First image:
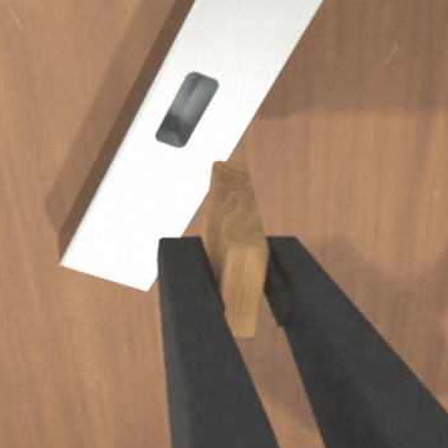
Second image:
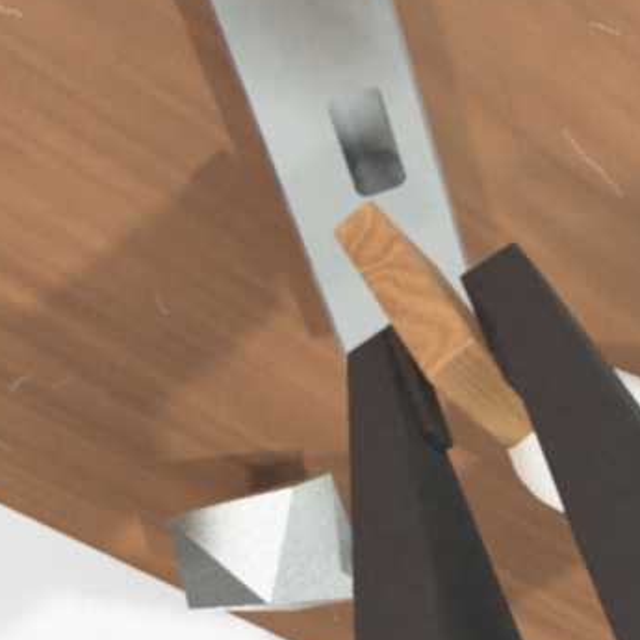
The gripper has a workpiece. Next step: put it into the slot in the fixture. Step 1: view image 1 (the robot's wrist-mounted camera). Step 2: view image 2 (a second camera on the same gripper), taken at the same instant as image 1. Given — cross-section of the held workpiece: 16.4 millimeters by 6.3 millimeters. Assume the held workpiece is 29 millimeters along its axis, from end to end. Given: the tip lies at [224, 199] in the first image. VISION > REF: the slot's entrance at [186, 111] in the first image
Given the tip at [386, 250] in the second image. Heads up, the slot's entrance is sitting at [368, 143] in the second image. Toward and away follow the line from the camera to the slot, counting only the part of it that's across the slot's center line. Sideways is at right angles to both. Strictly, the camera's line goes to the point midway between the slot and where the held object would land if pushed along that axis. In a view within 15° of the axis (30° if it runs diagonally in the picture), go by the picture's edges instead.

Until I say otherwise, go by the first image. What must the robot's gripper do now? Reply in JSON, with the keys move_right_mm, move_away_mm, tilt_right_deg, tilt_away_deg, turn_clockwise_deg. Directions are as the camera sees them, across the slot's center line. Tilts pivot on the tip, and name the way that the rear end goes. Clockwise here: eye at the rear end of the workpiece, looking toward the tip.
{"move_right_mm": 0.0, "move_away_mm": -3.5, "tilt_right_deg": 6, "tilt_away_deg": 8, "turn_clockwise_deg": 21}

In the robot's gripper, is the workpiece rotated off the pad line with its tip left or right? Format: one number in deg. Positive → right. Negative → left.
9
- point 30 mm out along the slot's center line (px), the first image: [218, 185]
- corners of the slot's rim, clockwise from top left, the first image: [189, 68], [222, 81], [183, 151], [151, 139]
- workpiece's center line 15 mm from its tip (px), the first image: [231, 243]
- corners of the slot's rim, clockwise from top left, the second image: [325, 102], [378, 83], [409, 183], [358, 200]
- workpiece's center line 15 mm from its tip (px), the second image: [435, 319]
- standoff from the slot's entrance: 29.9 mm
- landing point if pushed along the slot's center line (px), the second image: [347, 136]
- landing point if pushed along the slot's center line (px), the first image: [191, 124]
